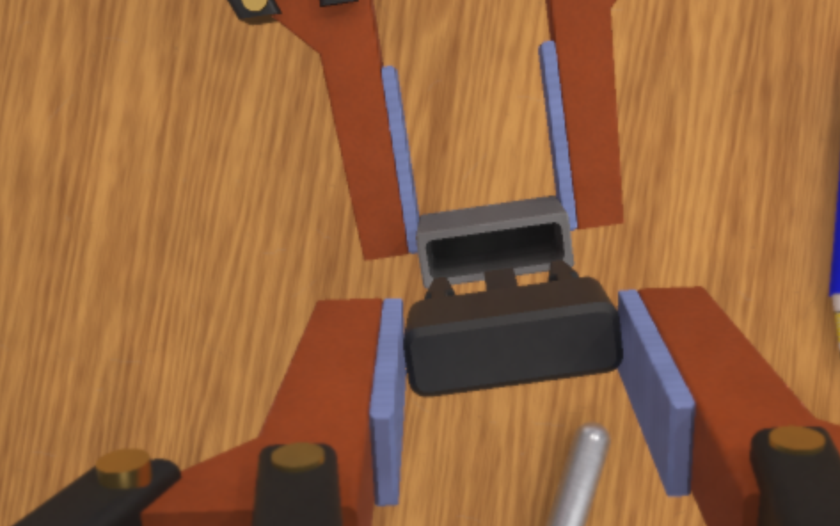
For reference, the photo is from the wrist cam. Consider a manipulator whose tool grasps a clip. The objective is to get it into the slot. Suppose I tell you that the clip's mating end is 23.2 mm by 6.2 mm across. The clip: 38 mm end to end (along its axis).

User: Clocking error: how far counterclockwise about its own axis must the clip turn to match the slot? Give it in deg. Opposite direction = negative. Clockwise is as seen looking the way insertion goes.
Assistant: 0
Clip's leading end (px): (500, 288)
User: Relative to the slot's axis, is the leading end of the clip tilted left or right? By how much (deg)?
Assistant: 0 degrees
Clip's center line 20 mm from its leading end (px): (506, 318)
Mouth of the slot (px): (495, 251)
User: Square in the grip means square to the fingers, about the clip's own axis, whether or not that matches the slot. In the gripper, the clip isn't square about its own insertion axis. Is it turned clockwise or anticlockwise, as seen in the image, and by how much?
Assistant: anticlockwise, 6°
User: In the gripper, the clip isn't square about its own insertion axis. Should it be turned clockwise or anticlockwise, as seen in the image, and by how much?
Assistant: clockwise, 6°
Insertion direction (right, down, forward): [0.02, -0.26, 0.97]
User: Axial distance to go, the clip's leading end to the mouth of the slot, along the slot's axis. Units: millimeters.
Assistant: Can't tell exactly from nearly end-on: probably 12 to 32 mm. A side view would settle it.
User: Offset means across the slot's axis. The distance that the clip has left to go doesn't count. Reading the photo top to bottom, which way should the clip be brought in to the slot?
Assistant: Toward the top
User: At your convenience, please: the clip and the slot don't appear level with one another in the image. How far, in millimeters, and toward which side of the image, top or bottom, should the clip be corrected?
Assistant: Toward the top, 2 mm
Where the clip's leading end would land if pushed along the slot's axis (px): (496, 263)
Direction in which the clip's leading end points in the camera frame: [0.02, -0.26, 0.97]
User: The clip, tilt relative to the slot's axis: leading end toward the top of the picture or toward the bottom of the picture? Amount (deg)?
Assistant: 0 degrees
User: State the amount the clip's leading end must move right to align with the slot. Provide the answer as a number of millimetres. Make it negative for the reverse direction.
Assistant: 0
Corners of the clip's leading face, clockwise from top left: (432, 278), (564, 259), (569, 298), (438, 316)
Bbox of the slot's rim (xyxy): [424, 221, 565, 280]
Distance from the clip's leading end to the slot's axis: 2 mm
